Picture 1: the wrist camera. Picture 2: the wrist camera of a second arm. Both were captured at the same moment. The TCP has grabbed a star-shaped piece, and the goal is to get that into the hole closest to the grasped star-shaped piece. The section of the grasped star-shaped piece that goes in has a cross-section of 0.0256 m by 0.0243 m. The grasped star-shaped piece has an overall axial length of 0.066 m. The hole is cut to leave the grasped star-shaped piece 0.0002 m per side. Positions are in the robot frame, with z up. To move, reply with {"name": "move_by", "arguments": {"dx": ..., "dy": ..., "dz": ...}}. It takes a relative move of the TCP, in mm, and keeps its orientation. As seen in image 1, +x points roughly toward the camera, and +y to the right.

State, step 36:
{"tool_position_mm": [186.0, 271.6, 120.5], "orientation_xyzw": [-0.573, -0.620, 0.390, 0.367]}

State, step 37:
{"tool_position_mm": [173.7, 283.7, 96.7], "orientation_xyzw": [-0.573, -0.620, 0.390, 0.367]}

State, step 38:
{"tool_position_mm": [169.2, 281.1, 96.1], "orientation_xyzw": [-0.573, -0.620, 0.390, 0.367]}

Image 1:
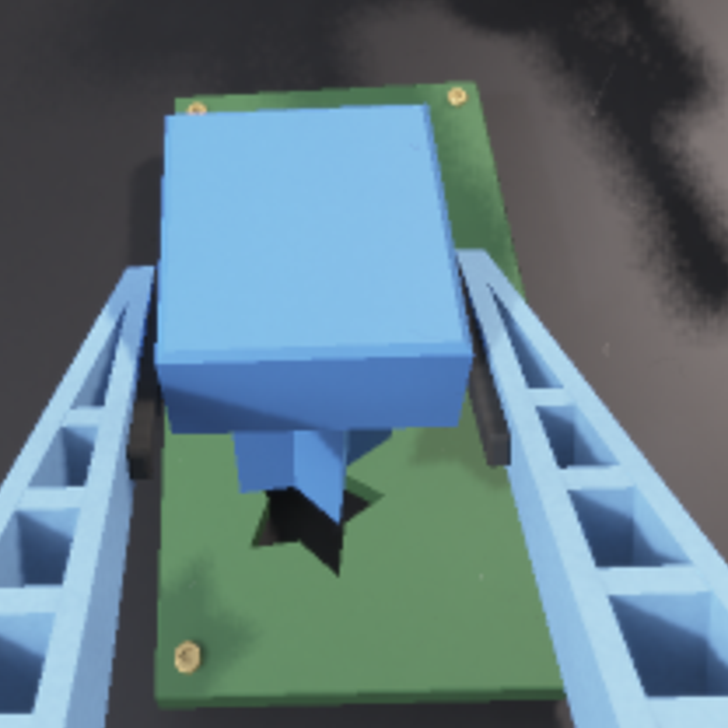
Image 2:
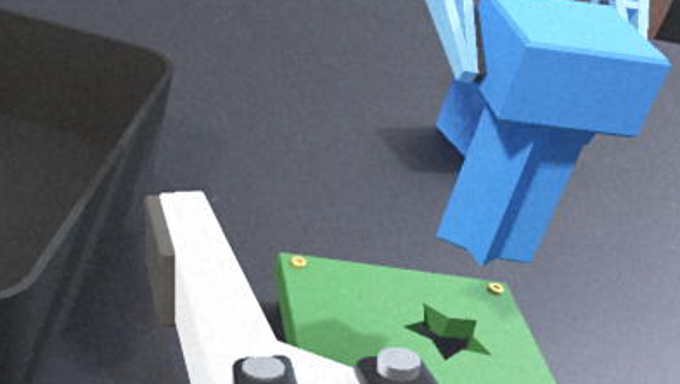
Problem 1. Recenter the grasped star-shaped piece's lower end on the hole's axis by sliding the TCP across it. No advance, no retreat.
{"name": "move_by", "arguments": {"dx": -2.2, "dy": -0.4, "dz": 0.0}}
